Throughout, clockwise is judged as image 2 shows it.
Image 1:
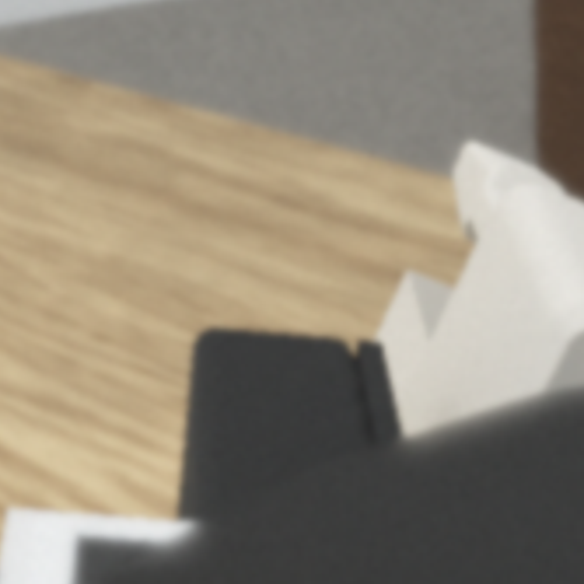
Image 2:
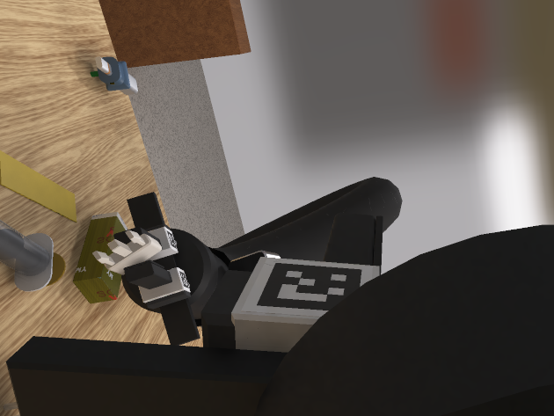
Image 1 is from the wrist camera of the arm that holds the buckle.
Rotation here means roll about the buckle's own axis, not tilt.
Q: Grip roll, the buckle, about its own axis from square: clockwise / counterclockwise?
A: Counterclockwise

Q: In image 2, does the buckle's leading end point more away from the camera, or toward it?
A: Toward
